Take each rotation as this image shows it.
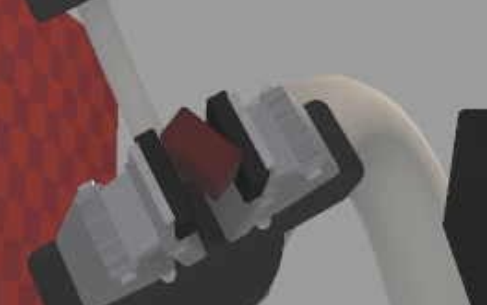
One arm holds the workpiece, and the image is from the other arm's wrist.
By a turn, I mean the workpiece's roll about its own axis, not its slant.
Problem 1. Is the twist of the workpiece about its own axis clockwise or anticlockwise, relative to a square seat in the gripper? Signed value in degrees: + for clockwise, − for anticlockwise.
-24
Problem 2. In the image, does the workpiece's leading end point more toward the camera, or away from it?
toward
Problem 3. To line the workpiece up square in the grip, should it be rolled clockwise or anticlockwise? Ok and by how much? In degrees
clockwise, 24°
